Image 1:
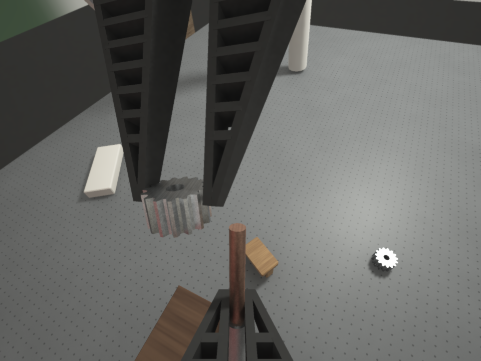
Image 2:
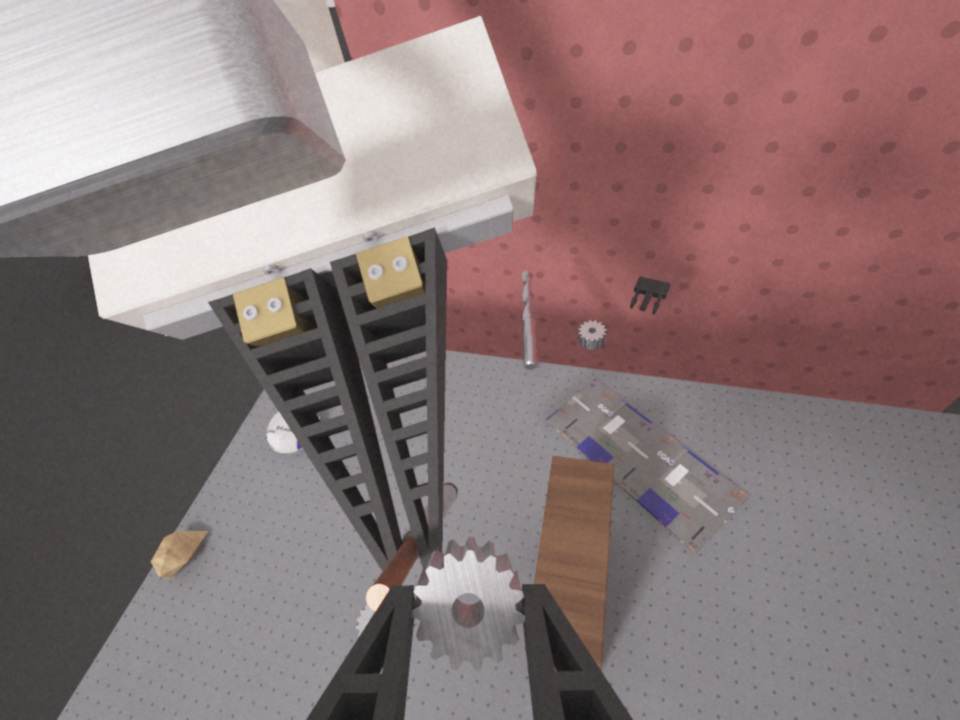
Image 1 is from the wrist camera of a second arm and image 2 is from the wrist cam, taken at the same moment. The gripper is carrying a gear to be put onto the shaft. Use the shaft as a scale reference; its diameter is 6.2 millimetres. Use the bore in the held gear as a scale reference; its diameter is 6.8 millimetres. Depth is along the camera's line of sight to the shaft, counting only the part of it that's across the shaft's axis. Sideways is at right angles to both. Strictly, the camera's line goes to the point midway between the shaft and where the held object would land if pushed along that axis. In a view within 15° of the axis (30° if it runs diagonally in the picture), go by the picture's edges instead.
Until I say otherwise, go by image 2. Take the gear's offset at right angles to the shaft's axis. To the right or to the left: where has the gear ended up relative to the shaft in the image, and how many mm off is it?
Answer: To the right, 18 mm

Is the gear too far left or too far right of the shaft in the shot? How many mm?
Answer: Right, 18 mm

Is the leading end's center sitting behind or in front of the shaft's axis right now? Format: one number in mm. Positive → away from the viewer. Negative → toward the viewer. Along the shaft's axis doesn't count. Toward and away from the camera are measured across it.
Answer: -11

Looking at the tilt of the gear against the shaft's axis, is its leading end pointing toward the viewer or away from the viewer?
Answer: away

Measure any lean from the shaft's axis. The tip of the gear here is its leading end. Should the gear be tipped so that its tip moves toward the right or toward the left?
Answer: Its tip should move toward the right.

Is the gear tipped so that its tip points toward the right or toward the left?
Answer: Its tip points toward the left.

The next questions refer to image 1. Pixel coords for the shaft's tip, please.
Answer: [237, 227]

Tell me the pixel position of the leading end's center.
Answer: [180, 220]

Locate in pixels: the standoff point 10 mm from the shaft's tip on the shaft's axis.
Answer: [237, 201]

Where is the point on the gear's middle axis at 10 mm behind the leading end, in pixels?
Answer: [176, 195]

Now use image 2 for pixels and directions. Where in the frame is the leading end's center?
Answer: [469, 589]

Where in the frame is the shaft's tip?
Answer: [379, 598]

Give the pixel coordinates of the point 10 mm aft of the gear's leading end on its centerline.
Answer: [468, 604]

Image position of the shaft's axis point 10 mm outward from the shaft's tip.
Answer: [367, 616]

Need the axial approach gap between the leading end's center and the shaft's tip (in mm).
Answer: 1 mm

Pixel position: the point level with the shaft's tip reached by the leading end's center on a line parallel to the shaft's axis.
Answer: [469, 587]

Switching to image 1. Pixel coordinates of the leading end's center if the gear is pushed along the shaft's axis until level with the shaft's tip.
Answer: [180, 222]
